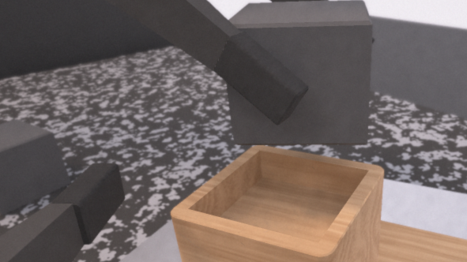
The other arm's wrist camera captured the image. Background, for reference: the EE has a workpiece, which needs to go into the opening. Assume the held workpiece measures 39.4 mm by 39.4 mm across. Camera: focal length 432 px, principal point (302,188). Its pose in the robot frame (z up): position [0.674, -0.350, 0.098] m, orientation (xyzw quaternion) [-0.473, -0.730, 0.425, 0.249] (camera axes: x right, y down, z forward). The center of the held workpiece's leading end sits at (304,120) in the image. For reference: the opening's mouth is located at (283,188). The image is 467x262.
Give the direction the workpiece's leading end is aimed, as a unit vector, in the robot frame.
[0.00, 0.00, -1.00]
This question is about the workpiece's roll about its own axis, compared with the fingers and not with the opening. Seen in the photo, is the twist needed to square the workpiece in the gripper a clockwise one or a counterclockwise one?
It's a clockwise twist.
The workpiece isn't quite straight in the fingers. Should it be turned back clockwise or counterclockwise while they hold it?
It should be turned back clockwise, 21 degrees.
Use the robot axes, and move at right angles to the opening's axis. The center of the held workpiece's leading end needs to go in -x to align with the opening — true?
no
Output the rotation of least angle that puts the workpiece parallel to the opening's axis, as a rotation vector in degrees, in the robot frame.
[0, 0, 0]
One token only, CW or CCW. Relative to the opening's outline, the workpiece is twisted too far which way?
CCW
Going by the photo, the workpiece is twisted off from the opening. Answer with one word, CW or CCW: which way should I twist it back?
CW
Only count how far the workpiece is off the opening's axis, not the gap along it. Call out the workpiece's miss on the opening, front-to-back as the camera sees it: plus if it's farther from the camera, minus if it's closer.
+16.6 mm
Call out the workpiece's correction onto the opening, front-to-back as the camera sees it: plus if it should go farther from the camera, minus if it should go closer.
-16.6 mm
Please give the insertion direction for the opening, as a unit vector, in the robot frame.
[0.00, 0.00, -1.00]
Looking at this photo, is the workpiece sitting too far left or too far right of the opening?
It's sitting too far right.
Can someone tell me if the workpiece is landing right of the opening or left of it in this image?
It's landing right of it.
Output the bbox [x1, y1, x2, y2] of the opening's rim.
[188, 150, 368, 242]
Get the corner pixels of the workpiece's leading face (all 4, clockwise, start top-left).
(258,102), (359,100), (364,144), (238,145)
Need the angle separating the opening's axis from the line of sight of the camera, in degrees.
59
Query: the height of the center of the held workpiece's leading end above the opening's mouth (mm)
16.0
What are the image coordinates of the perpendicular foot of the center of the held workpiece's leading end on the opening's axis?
(280,143)
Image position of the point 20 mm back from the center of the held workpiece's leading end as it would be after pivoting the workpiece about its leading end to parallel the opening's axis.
(302,60)
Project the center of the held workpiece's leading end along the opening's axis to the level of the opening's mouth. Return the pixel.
(306,163)
